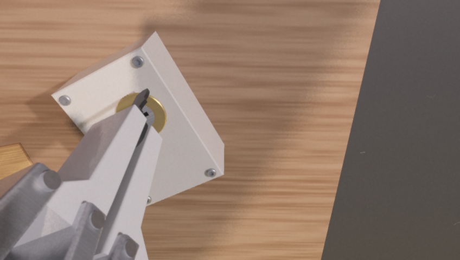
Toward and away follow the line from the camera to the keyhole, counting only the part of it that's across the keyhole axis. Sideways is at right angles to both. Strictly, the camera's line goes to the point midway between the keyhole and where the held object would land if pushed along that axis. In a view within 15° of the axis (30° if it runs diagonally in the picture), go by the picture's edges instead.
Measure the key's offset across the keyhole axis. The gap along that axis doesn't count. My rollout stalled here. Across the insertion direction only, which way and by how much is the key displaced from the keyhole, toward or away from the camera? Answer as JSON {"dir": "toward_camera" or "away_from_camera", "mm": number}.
{"dir": "toward_camera", "mm": 18.9}
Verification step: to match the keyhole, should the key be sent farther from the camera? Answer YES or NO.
YES
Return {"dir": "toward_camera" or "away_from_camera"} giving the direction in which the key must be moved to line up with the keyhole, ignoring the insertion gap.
{"dir": "away_from_camera"}
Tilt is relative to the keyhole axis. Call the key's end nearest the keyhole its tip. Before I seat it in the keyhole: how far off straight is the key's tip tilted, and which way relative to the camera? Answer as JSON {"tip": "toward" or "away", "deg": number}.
{"tip": "toward", "deg": 6}
